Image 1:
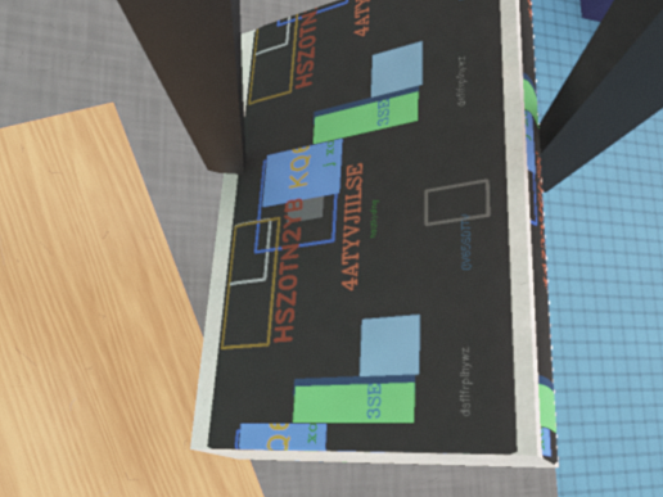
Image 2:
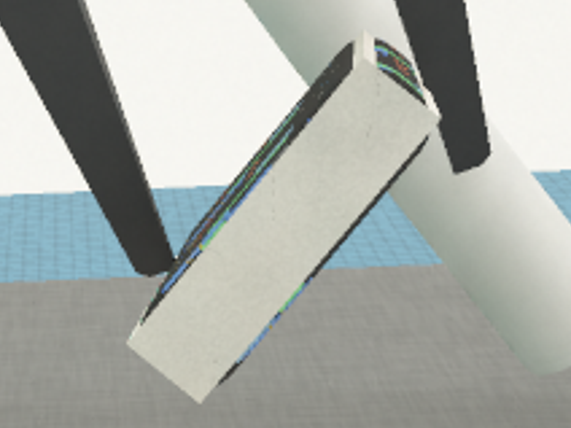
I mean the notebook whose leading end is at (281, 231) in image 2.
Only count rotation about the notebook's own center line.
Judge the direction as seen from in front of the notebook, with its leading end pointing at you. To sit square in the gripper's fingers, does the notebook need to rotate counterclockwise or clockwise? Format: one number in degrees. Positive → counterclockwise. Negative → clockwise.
-32
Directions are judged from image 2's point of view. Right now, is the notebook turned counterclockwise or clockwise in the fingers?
Counterclockwise
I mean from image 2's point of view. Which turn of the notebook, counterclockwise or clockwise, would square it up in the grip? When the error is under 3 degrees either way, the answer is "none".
Clockwise
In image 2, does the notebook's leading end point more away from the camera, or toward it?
Toward
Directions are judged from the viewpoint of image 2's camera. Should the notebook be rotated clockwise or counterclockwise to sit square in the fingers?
Clockwise
